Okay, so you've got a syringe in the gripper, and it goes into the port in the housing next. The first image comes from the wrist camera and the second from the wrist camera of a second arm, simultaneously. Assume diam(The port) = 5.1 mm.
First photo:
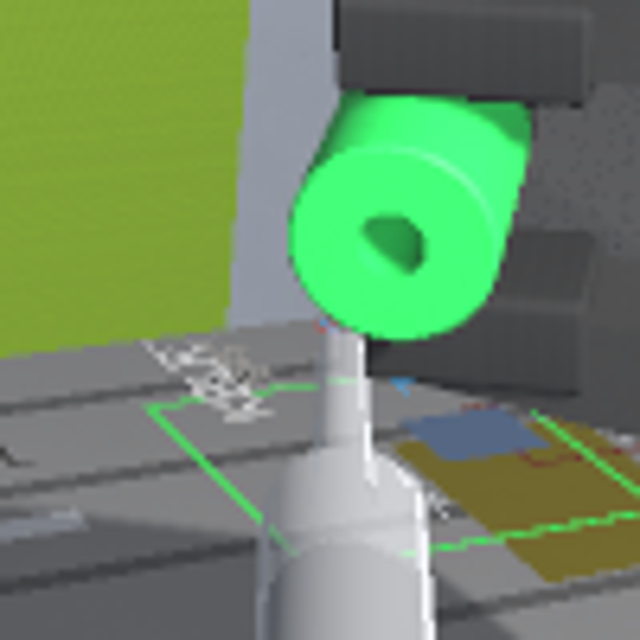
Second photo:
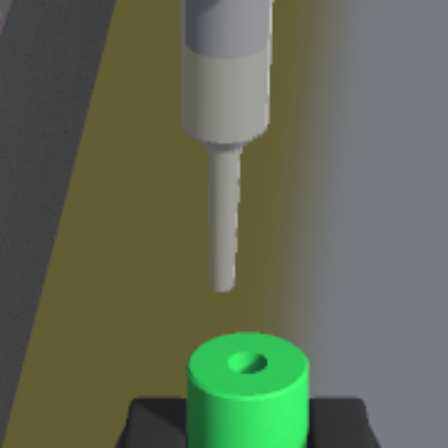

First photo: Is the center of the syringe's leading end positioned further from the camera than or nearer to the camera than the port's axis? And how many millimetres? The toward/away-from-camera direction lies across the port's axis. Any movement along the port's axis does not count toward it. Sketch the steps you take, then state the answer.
The first photo: leading end at [341, 349], port at [391, 246]
The second photo: leading end at [221, 284], port at [247, 362]
Let g be the gap along the axis, d the offset away from the first photo's camera, and s the offset to the right in the first photo
s ≈ -0.8 mm
In the first photo it looks 7.7 mm out along the axis: 0.45 g + 0.89 d = 7.7
In the second photo it looks 9.4 mm out along the axis: 0.85 g + 0.17 d - 0.49 s = 9.4
Solving: g = 9.9 mm, d = 3.7 mm
Final answer: Further, 3.7 mm

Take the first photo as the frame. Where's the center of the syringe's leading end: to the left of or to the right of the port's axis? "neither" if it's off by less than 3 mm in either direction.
neither

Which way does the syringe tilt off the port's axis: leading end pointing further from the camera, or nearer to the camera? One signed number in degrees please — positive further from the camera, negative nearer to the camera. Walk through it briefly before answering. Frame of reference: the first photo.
Leading end at [341, 349]
30 mm back along its center line: [344, 582]
If it were straight, that would be at [251, 591]
The difference has a component of 36.6 px nearer to the camera
At about 14.89 px/mm, that's 36.6 / 14.89 = 2.5 mm
Its rear end leans asin(2.5 / 30) = 5° that way, so its leading end points further from the camera
Final answer: 5

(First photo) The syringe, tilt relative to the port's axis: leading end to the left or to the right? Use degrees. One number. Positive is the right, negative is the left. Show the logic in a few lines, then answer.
Leading end at [341, 349]
30 mm back along its center line: [344, 582]
If it were straight, that would be at [251, 591]
The difference has a component of 84.0 px to the right
At about 17.5 px/mm, that's 84.0 / 17.5 = 4.8 mm
Its rear end leans asin(4.8 / 30) = 9° that way, so its leading end points to the left
Final answer: -9

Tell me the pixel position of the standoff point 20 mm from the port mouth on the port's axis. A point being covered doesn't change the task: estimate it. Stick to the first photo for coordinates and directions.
[343, 380]

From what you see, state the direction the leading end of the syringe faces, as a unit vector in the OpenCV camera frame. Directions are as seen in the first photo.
[0.00, -0.28, 0.96]

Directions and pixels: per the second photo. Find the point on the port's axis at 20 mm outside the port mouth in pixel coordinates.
[247, 214]

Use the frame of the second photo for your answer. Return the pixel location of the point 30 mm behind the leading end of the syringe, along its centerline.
[225, 66]

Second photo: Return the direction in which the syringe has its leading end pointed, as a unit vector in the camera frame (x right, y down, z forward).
[-0.03, 0.90, 0.44]

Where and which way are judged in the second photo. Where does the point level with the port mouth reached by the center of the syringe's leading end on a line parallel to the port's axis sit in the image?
[222, 354]

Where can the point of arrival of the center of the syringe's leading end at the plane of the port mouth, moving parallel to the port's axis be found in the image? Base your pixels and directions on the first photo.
[365, 285]
